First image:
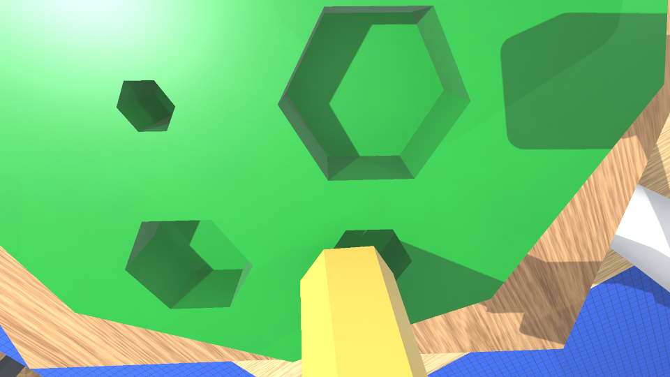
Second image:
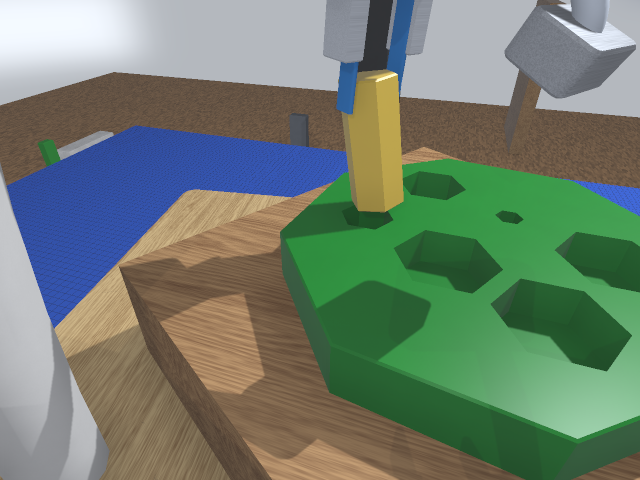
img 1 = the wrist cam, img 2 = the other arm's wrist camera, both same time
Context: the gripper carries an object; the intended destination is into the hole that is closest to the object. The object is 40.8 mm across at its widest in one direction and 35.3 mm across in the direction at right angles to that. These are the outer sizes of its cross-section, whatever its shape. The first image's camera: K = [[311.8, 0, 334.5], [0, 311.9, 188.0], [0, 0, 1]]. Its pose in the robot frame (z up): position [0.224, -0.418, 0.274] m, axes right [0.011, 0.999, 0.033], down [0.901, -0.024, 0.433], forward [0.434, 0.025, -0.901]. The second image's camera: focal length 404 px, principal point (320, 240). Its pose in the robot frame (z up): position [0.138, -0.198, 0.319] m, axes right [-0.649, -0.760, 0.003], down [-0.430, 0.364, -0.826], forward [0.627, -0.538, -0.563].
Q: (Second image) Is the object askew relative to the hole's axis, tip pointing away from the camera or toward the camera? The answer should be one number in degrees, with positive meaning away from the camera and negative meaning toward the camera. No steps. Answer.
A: -2

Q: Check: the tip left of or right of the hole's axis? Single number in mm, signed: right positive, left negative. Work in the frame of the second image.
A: 6.8

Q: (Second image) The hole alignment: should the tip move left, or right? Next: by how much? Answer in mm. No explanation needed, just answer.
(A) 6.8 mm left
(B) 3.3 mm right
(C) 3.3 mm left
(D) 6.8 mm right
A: A

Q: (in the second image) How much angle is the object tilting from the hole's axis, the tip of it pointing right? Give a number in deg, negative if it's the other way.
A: 9

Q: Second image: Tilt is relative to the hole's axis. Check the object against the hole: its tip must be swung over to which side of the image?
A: Left

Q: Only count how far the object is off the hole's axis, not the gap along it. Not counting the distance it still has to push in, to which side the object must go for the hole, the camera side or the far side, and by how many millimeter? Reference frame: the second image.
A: To the camera side, 7.6 mm.
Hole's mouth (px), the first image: (367, 262)
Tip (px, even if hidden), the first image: (347, 275)
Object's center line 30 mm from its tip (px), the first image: (358, 340)
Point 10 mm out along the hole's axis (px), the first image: (370, 277)
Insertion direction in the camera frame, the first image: [-0.03, -0.43, 0.90]
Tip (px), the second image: (377, 201)
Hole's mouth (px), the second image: (367, 215)
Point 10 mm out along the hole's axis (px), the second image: (368, 204)
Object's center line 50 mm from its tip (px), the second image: (372, 138)
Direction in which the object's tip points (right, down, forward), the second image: [0.15, 0.85, 0.51]
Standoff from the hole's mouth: 8.3 mm
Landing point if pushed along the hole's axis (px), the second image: (376, 211)
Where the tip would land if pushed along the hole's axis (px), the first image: (345, 262)
